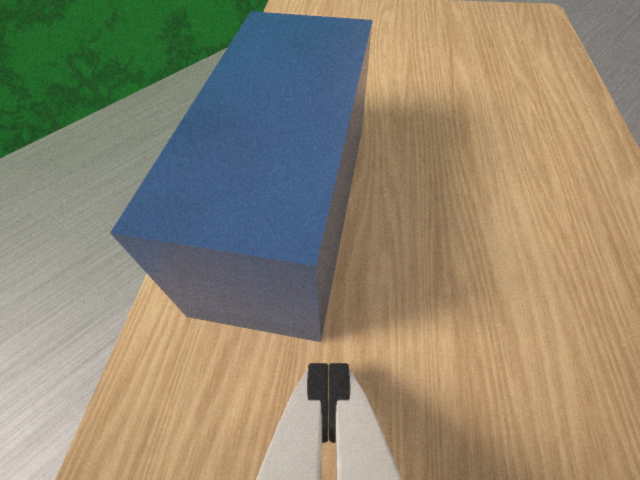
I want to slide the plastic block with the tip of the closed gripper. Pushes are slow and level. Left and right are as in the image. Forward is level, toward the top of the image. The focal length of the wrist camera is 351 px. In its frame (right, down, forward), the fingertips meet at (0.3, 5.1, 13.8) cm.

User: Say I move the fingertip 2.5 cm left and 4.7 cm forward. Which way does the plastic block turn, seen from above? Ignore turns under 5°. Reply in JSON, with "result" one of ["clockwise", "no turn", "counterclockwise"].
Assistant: {"result": "clockwise"}
